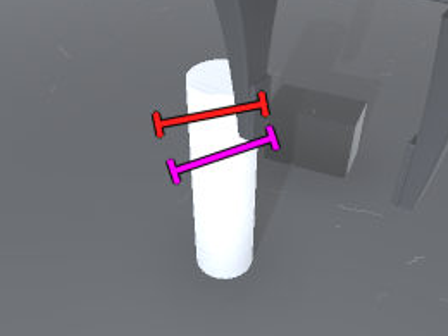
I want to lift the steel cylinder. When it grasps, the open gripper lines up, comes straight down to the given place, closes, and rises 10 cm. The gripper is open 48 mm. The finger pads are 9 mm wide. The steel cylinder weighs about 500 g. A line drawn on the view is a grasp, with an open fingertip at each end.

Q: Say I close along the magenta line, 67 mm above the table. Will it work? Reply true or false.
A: true
